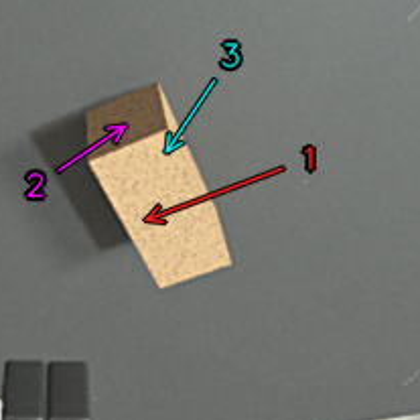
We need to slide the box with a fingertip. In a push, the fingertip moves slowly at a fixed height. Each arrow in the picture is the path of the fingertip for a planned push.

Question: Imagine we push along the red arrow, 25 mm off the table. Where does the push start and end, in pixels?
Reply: From (282, 168) to (146, 219)

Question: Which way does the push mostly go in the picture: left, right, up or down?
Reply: left

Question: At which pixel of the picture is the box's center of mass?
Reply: (158, 188)

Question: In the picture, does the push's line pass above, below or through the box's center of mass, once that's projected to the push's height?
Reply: Below it

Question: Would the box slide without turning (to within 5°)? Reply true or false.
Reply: false
